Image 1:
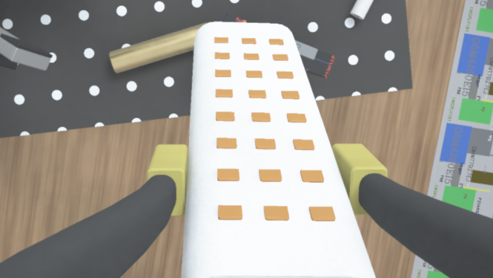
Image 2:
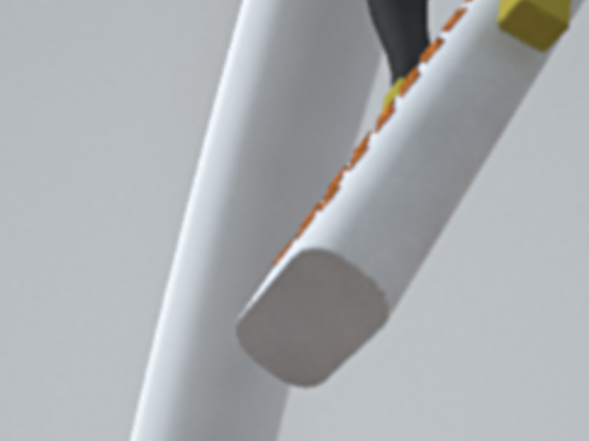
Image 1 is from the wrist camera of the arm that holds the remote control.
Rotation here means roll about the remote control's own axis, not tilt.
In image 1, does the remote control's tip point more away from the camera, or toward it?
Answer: away
